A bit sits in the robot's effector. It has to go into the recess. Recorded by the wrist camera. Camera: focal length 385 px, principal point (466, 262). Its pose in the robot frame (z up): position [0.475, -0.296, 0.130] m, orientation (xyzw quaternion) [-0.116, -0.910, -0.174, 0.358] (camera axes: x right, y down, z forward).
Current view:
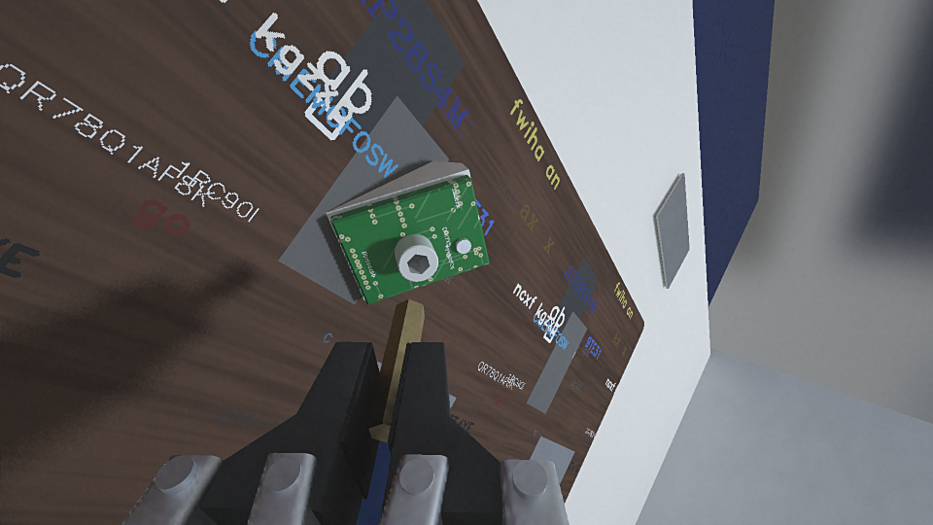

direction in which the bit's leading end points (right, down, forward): [0.03, -0.60, 0.80]
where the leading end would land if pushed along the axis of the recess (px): (395, 248)

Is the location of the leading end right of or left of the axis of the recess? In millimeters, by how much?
left, 6.0 mm

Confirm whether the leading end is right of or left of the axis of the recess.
left

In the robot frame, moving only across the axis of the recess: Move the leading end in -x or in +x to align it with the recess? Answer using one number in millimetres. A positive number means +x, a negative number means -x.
-6.5

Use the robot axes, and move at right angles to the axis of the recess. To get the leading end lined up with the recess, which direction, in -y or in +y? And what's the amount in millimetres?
+y, 7.4 mm

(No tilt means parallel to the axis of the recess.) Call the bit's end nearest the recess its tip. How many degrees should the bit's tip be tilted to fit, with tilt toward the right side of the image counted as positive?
-18°

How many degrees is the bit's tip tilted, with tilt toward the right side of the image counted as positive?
18°

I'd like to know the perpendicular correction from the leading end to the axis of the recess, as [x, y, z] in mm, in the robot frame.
[-6.5, 7.4, 2.8]

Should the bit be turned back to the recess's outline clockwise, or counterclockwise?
counterclockwise

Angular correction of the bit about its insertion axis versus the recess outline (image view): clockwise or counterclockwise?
counterclockwise

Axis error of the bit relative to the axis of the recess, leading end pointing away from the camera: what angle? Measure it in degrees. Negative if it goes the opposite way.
-6

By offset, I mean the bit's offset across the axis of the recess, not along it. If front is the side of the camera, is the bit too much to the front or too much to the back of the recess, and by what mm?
Too much to the front, 8.3 mm.

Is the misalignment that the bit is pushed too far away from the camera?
No

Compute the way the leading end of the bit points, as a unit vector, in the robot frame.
[-0.71, -0.23, -0.67]
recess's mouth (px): (418, 264)
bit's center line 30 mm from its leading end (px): (388, 418)
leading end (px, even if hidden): (410, 309)
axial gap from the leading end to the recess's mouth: 36.9 mm
